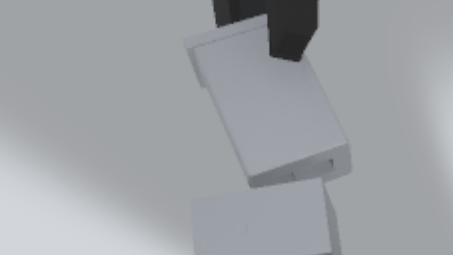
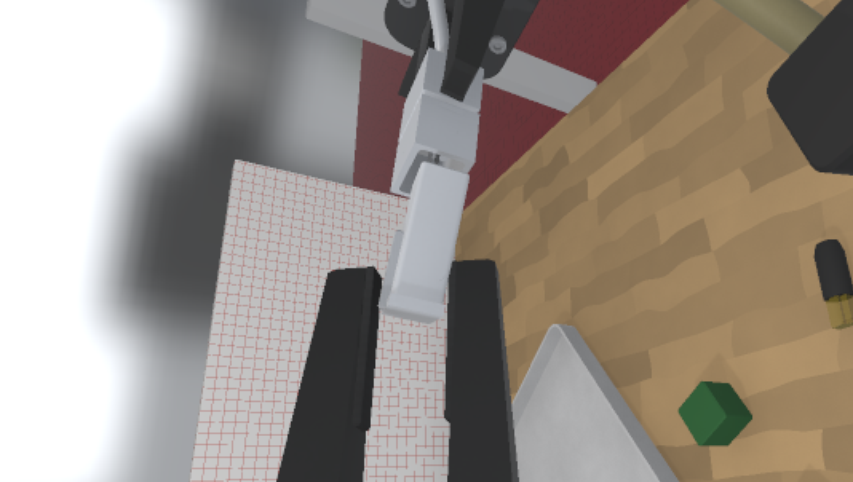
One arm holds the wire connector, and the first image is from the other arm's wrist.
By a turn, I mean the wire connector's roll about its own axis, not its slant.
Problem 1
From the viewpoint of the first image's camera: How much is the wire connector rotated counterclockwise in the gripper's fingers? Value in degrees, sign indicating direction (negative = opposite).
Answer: +22
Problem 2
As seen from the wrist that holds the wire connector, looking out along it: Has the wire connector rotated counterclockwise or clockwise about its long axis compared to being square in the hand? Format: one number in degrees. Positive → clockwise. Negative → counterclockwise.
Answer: +22
